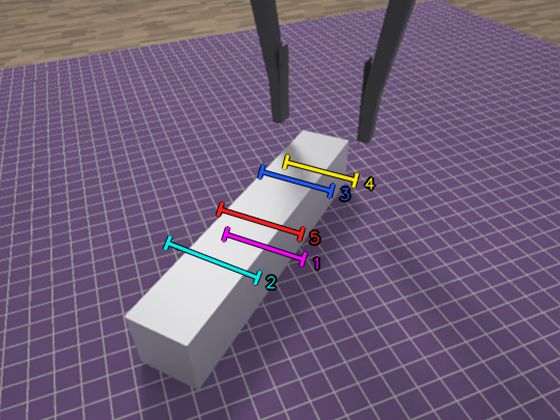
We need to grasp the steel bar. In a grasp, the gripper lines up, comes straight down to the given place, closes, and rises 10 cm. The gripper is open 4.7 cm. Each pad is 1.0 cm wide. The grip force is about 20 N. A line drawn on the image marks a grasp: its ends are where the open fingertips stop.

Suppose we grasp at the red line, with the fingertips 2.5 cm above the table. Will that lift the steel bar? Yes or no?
Yes
